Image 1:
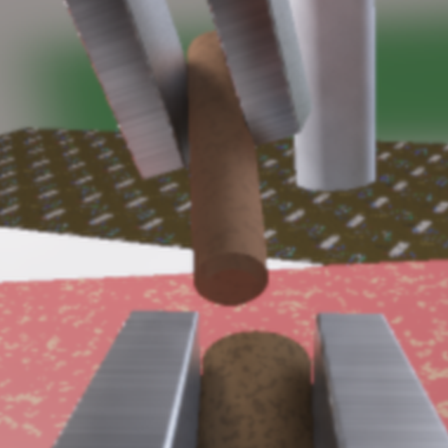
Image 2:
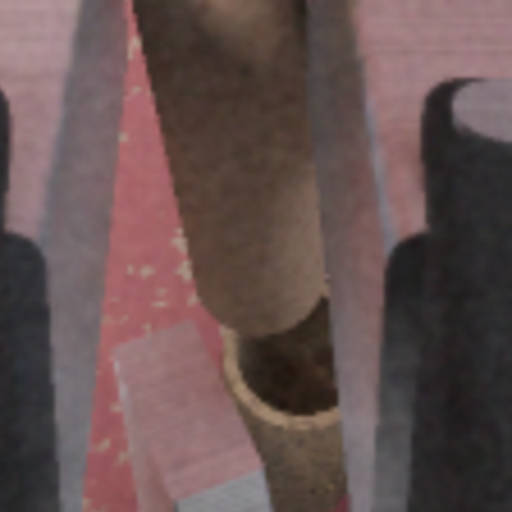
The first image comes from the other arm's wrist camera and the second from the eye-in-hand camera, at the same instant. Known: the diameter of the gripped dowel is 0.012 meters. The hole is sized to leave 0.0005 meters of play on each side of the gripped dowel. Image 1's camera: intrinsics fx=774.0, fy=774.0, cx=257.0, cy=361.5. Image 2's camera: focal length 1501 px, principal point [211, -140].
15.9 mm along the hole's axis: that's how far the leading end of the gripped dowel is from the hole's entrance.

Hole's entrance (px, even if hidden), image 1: [256, 364]
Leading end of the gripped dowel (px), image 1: [231, 288]
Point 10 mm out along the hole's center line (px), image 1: [257, 310]
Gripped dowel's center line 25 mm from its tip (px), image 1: [224, 184]
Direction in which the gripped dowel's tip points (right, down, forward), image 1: [0.07, 0.79, -0.61]
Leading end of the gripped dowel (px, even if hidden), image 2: [260, 280]
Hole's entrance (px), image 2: [300, 351]
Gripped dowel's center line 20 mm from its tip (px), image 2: [245, 174]
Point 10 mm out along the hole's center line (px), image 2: [304, 309]
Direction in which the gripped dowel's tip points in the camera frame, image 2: [0.09, 0.64, 0.76]
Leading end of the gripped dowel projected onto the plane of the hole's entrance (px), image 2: [256, 349]
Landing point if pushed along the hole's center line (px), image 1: [228, 371]
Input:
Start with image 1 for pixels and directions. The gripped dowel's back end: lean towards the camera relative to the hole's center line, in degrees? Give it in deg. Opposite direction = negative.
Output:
-1.6
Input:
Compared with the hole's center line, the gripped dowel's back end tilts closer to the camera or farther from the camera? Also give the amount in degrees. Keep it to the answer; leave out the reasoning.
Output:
1.6° farther
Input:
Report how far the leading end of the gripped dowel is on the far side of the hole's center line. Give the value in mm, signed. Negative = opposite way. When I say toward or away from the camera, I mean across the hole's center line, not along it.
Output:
+1.8
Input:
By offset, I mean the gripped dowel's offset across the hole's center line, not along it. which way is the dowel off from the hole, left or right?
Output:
left
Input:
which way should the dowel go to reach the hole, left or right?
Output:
right
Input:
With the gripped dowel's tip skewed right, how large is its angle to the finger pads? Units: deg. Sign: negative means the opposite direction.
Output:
+4.8
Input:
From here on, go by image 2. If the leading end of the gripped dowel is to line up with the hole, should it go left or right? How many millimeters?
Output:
4.3 mm right
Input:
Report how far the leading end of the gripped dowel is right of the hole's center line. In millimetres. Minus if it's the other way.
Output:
-4.3
